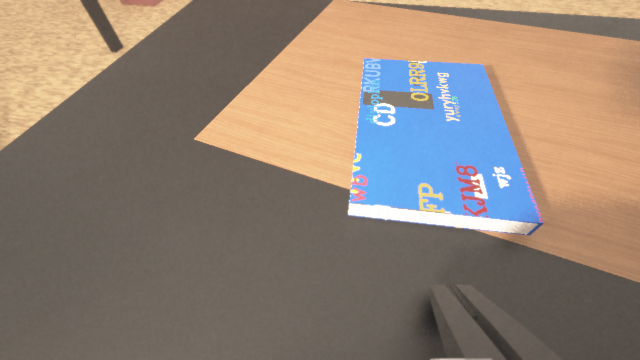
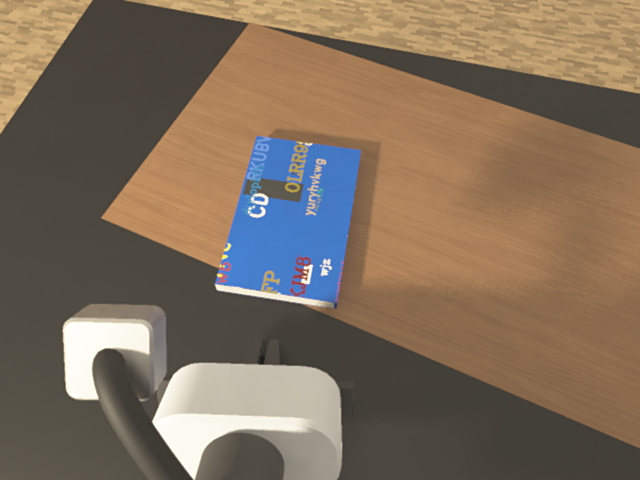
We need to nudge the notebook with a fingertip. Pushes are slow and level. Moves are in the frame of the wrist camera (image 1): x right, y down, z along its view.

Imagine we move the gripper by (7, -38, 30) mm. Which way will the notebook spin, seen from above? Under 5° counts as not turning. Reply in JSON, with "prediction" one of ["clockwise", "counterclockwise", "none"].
{"prediction": "none"}

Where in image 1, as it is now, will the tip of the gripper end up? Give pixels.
(436, 198)

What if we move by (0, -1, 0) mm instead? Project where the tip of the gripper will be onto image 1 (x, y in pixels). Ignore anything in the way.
(448, 286)
